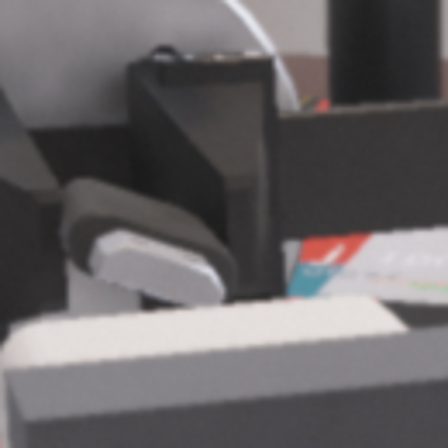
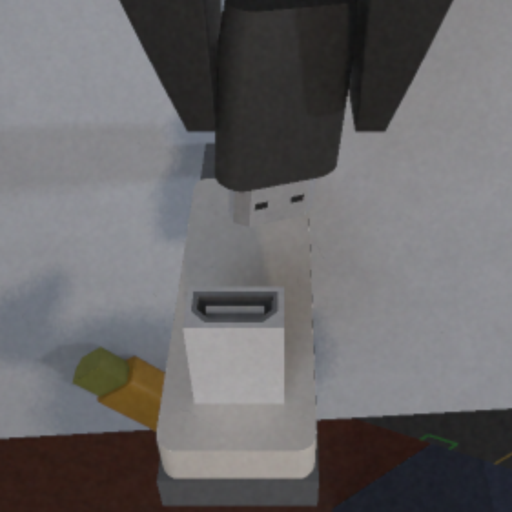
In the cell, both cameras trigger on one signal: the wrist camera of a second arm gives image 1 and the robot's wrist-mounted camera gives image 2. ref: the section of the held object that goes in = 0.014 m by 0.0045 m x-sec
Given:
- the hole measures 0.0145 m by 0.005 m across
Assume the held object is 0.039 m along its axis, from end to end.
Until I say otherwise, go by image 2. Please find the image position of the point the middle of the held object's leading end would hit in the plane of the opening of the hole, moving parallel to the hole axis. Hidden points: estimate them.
(274, 313)

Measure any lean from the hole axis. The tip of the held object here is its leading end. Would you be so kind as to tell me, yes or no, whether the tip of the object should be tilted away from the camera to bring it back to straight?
Yes

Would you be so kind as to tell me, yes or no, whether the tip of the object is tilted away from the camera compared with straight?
No

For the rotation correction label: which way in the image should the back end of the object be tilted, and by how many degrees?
Left, 5°

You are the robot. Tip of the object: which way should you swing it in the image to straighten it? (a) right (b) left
a

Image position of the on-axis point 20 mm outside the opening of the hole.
(229, 236)

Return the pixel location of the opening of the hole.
(234, 306)

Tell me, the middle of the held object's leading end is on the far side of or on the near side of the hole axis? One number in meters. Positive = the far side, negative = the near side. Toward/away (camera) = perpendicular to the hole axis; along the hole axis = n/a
-0.0021

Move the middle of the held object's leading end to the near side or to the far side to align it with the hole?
Far side

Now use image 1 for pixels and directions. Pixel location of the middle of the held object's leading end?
(163, 276)

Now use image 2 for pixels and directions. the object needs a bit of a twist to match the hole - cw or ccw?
cw

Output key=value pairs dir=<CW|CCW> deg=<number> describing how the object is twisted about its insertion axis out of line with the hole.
dir=CCW deg=22

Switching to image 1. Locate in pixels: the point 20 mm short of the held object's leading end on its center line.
(143, 245)

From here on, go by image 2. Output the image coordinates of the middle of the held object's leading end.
(272, 213)

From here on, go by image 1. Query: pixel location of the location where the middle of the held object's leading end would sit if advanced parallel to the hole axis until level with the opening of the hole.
(220, 352)

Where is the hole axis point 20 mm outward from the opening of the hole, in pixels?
(106, 316)

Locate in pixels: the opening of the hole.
(143, 375)
